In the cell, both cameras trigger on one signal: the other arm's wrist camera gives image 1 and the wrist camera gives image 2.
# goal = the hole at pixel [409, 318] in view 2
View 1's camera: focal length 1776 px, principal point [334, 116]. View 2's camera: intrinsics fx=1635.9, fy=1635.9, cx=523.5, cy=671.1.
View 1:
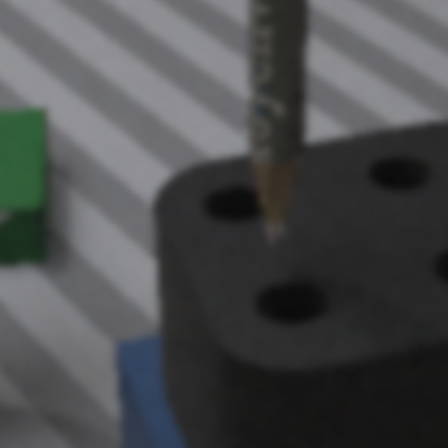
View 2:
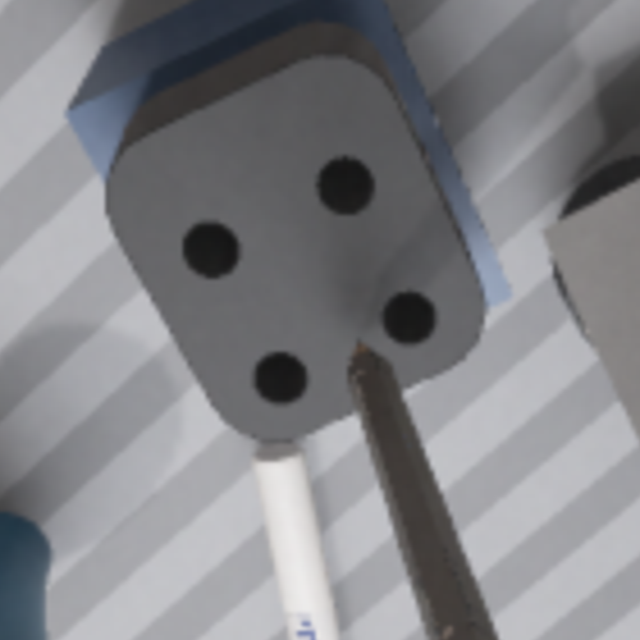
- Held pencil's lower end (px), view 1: [274, 243]
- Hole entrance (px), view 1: [291, 302]
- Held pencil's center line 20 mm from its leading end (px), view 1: [276, 114]
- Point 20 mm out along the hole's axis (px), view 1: [290, 167]
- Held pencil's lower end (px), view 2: [358, 343]
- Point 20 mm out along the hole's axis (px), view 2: [418, 358]
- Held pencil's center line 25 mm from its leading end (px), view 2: [375, 391]
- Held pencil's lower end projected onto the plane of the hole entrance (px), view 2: [358, 337]
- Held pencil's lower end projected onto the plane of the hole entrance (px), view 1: [275, 261]
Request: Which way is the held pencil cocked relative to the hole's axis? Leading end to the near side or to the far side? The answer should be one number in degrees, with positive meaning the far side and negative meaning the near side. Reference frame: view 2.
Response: 1.0
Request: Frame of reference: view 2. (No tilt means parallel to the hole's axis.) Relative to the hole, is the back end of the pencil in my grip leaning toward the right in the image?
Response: Yes
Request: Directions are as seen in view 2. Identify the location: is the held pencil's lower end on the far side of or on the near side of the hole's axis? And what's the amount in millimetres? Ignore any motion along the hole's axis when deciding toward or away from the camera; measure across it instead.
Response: 2 mm to the far side
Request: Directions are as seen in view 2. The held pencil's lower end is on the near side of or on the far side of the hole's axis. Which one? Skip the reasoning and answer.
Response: Far side
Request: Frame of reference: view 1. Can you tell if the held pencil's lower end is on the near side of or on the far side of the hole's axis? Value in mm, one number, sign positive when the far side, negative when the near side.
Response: 9
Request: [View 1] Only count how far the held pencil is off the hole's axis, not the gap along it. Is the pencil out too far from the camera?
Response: Yes
